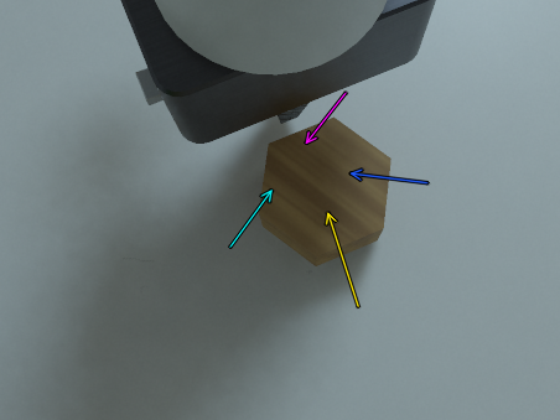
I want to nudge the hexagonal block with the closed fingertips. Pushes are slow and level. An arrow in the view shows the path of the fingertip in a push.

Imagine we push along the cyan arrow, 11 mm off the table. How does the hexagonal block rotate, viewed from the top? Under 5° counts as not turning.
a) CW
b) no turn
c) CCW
a
